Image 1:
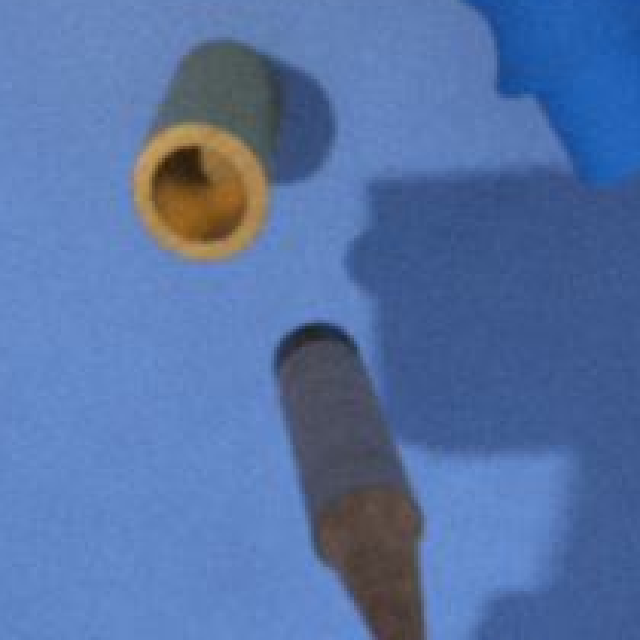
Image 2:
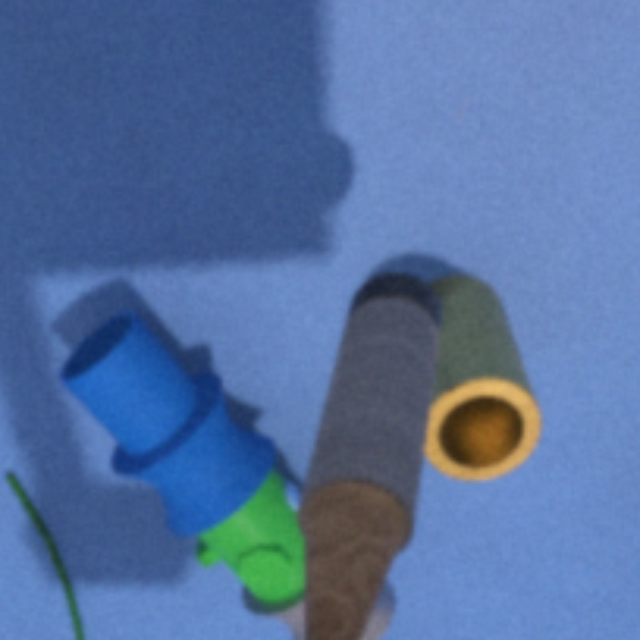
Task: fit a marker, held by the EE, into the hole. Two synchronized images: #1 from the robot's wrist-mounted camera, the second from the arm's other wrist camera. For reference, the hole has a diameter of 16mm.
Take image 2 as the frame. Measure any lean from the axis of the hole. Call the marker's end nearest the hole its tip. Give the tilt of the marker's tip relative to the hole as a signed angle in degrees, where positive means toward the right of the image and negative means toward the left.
+11°
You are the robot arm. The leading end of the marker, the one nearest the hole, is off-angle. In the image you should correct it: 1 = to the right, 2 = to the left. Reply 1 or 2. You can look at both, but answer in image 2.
2
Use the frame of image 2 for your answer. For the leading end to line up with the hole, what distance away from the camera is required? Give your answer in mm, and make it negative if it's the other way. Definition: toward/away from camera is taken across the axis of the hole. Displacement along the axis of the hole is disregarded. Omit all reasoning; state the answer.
31.2
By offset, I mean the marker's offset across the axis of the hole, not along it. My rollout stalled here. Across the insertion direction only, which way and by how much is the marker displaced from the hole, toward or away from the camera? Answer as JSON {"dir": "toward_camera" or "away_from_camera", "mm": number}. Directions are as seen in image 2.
{"dir": "toward_camera", "mm": 31.2}
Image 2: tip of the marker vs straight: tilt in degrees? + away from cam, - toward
-2°
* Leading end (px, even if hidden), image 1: (315, 361)
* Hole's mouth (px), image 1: (199, 195)
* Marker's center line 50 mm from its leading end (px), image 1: (364, 520)
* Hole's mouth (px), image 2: (481, 432)
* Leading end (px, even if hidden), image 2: (395, 312)
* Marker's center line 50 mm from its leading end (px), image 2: (357, 509)
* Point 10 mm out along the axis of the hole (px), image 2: (489, 462)
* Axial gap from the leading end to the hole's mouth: 5.9 mm
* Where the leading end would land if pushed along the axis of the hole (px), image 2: (393, 296)
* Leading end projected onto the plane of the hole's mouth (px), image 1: (316, 344)
